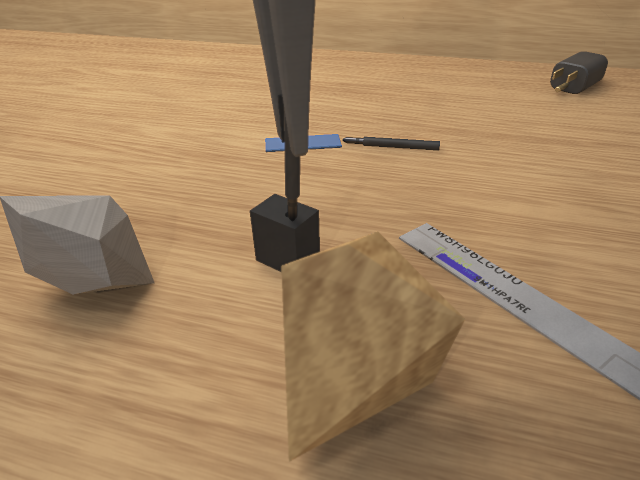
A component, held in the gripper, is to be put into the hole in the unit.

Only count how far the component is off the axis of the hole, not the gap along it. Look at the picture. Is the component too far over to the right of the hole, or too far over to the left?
right
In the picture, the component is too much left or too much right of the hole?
Too much right
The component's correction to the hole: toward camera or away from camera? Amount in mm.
Away from camera, 5 mm.
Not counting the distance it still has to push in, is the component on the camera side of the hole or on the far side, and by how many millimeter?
On the camera side, 5 mm.
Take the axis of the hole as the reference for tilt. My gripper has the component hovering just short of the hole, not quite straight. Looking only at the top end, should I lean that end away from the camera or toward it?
Away from the camera.
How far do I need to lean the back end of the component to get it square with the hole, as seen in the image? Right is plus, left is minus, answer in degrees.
-3°
